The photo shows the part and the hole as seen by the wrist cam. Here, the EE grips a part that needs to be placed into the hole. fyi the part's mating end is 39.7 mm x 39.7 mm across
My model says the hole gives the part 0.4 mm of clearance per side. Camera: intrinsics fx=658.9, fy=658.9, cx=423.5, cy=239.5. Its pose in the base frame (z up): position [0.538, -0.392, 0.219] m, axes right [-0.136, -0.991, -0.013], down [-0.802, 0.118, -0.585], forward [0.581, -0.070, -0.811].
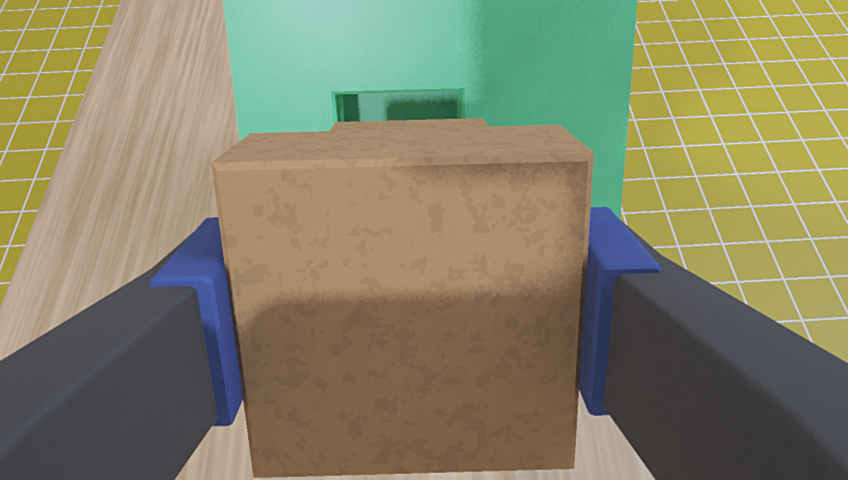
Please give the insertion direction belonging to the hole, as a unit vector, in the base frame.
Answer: [0.82, -0.09, -0.57]
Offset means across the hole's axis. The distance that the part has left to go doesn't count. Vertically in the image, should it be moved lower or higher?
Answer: Higher
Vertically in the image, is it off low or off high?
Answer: Low
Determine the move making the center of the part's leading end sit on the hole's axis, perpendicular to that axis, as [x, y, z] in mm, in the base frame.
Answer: [1.9, 3.5, 2.2]
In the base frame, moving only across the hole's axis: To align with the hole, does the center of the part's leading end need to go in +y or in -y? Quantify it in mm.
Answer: +y, 3.5 mm
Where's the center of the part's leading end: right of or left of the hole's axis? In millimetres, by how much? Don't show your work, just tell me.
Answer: right, 3.8 mm
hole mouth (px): (400, 155)
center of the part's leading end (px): (411, 191)
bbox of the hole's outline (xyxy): [334, 91, 462, 216]
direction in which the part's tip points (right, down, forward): [-0.01, -0.33, 0.94]
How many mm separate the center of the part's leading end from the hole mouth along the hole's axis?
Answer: Unclear when looking along the axis: probably 30 to 53 mm. A side view would help.
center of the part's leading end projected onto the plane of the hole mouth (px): (412, 163)
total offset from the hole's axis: 4.5 mm
